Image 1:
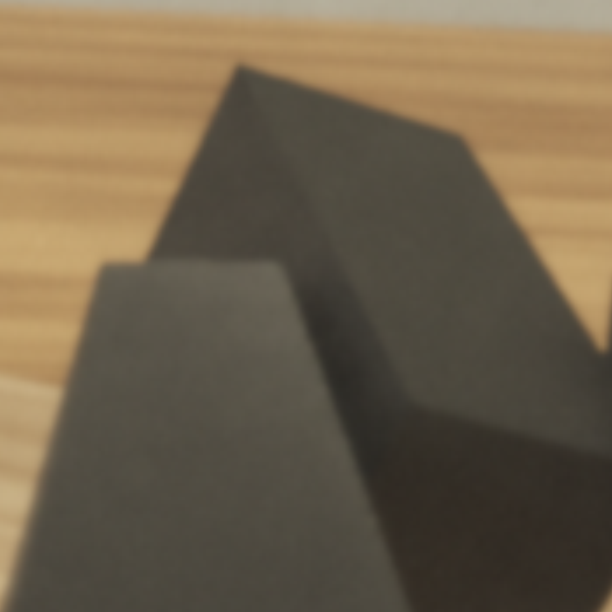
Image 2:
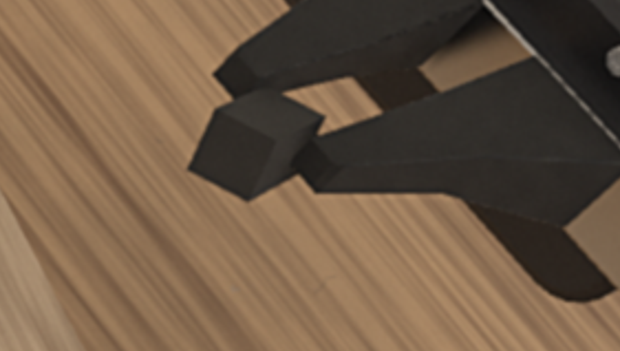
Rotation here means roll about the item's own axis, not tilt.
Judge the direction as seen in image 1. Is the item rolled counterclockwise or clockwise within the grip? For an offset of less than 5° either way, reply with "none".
Clockwise

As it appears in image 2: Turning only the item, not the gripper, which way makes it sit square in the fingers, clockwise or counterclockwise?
Clockwise

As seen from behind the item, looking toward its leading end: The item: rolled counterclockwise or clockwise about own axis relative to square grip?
Clockwise

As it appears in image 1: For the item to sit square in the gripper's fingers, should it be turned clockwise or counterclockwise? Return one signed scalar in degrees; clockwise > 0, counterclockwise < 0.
-20

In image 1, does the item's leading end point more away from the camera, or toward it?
Away
